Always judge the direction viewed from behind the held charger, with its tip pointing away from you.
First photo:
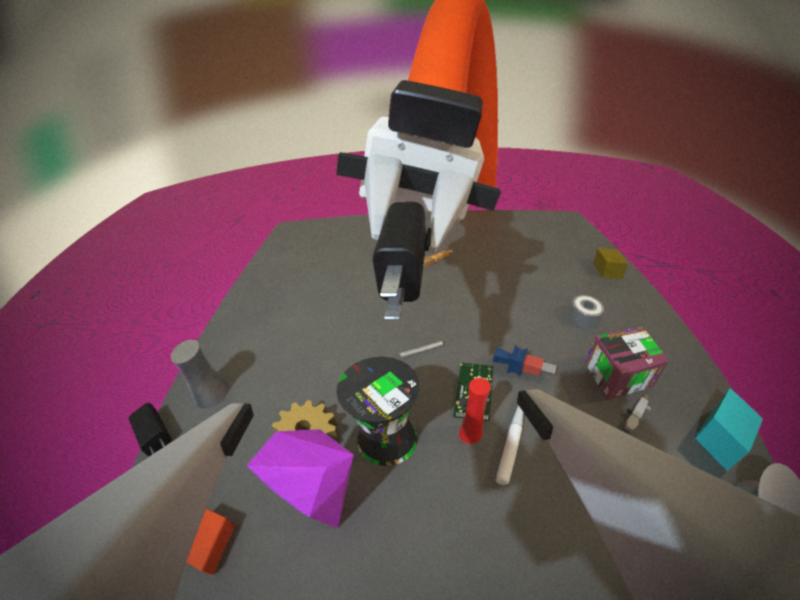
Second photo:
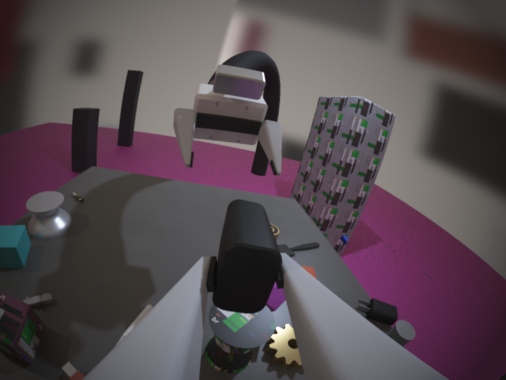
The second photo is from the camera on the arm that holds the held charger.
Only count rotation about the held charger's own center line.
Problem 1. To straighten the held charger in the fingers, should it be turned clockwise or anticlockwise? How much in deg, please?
anticlockwise, 15°
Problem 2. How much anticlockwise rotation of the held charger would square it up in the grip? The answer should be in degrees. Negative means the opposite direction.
15
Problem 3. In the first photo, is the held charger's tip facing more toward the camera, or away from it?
toward
